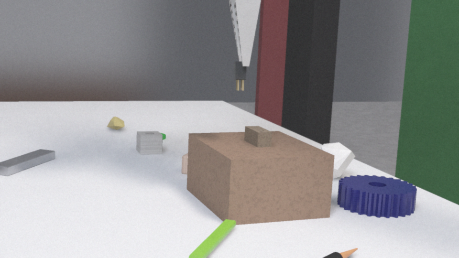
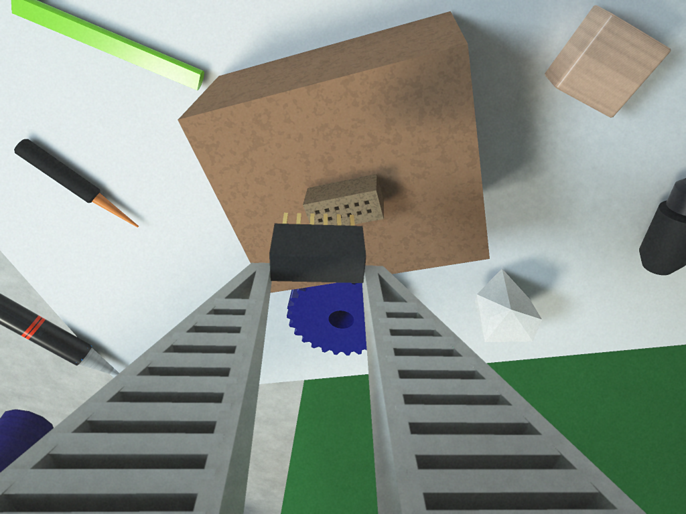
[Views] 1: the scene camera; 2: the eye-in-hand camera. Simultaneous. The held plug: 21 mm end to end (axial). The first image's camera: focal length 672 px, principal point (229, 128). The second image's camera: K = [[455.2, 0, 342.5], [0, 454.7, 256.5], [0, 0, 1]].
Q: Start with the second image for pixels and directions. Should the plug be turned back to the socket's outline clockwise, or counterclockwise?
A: counterclockwise
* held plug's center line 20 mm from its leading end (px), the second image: (317, 266)
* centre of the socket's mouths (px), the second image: (343, 211)
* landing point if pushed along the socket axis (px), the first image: (237, 129)
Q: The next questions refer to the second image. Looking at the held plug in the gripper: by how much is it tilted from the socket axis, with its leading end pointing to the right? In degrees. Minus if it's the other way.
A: -6
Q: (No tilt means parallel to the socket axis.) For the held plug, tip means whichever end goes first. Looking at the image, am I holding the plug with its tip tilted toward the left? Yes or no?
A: Yes
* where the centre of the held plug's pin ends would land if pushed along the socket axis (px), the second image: (330, 168)
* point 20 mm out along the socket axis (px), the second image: (338, 247)
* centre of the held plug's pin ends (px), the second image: (318, 220)
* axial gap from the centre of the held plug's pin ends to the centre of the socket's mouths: 30 mm
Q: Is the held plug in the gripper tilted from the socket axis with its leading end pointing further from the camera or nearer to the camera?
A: further
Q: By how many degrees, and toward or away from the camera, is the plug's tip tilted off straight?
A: 3 degrees, away from the camera.
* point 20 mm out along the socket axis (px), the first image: (259, 103)
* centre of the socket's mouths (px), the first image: (258, 129)
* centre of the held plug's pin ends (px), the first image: (239, 90)
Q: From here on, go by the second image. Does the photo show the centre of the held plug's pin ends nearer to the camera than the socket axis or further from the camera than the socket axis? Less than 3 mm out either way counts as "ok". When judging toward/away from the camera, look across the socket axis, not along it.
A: nearer
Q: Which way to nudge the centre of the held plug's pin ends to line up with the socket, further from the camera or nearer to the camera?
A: further
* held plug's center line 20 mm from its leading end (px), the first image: (239, 63)
